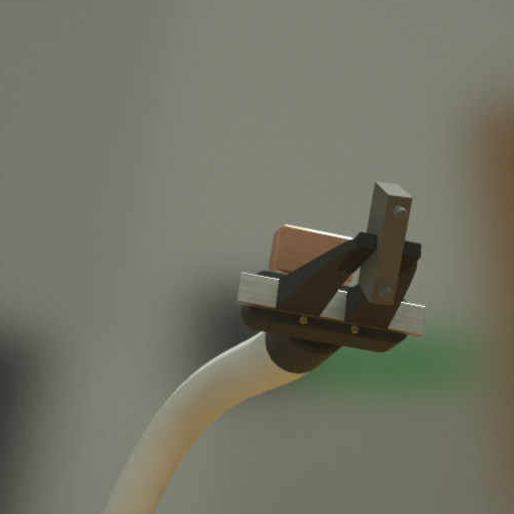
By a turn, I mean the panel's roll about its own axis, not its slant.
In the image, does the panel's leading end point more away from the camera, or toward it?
Toward
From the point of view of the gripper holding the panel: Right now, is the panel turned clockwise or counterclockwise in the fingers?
Clockwise
